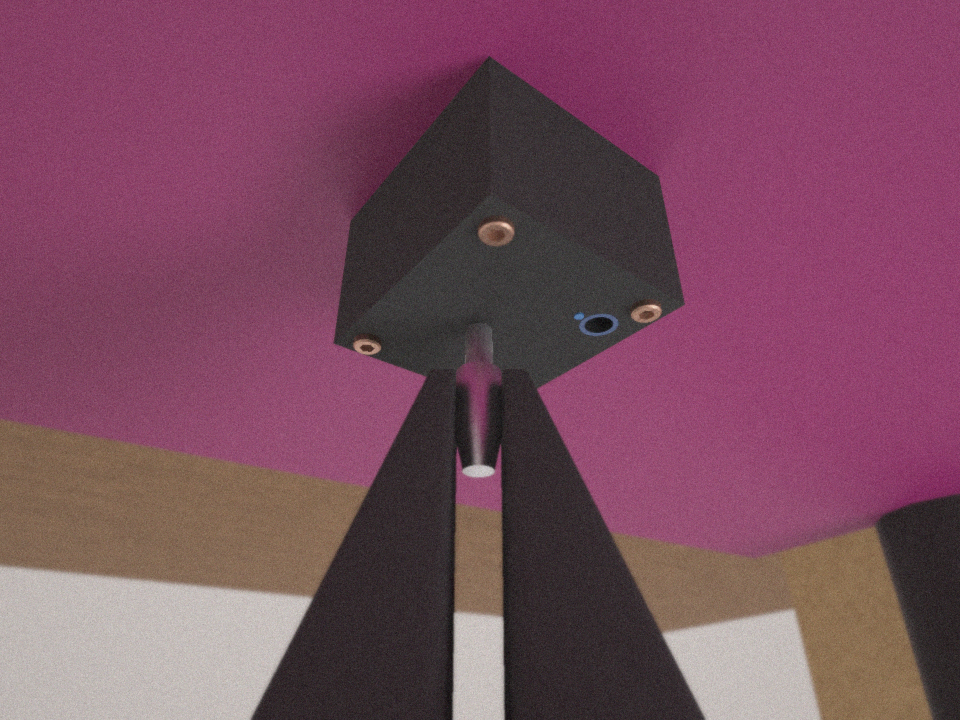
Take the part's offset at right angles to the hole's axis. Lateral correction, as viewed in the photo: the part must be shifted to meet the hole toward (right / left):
Right

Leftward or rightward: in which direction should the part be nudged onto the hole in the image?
Rightward

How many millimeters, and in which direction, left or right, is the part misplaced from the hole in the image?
24.9 mm, left

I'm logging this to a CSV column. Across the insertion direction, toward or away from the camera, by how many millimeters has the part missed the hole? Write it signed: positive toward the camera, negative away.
3.6

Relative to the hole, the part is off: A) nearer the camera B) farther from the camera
A

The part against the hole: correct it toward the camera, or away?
away
